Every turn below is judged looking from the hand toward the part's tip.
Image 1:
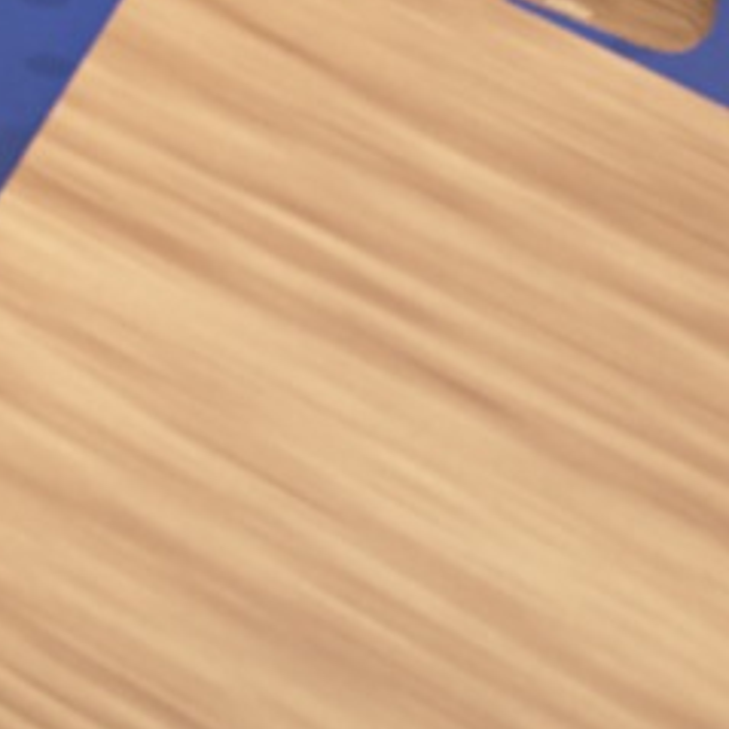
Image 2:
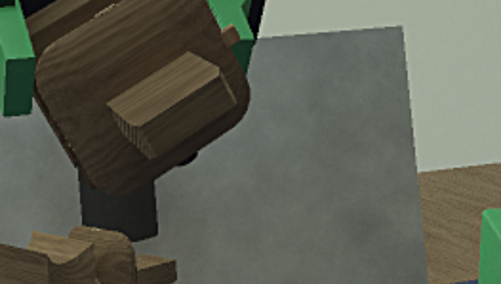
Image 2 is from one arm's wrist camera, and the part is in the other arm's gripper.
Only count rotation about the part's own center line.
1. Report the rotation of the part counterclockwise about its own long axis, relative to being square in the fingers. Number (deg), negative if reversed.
-27

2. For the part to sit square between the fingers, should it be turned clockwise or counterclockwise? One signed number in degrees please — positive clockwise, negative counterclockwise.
-27
